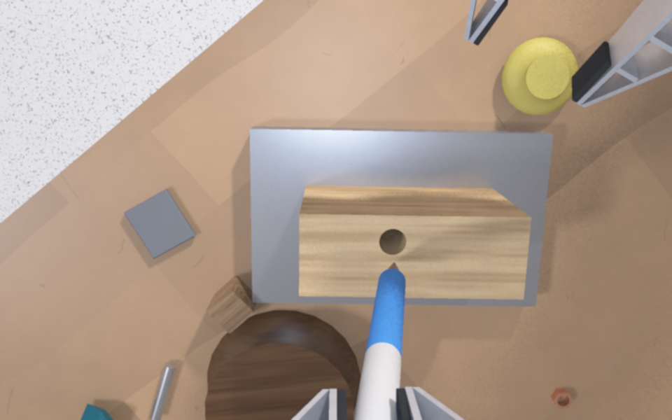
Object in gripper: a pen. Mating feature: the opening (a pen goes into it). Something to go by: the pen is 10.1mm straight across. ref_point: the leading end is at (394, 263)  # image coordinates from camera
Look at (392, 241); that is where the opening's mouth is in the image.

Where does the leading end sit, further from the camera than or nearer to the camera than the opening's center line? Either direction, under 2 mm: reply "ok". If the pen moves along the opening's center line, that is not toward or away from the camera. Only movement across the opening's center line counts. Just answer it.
further

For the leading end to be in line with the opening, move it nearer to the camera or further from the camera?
nearer

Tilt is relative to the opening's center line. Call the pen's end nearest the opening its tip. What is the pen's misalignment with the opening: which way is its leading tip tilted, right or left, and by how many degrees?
Right, 8 degrees

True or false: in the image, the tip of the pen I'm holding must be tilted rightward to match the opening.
False
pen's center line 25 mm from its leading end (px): (391, 287)
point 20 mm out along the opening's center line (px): (397, 257)
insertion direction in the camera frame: [0.00, -0.23, 0.97]
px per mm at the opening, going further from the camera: 2.4
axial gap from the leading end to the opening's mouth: 0.0029 m
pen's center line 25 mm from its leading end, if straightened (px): (401, 285)
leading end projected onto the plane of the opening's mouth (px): (393, 261)
